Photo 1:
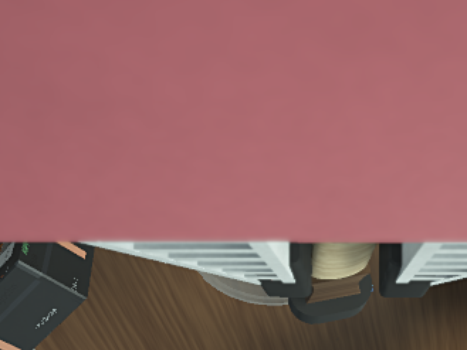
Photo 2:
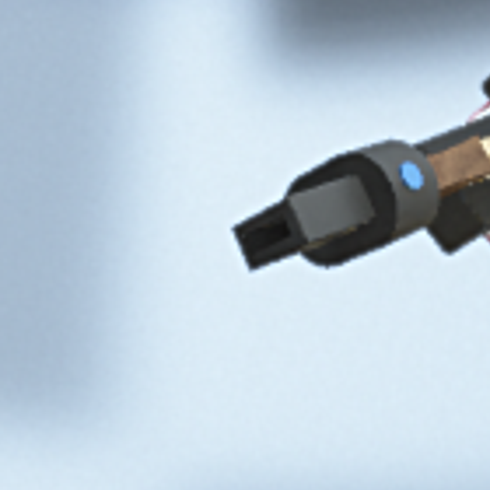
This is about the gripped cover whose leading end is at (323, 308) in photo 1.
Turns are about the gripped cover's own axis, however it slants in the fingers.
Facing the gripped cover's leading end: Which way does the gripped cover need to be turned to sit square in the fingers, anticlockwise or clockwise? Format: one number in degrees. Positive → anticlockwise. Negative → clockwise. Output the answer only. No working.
12.9
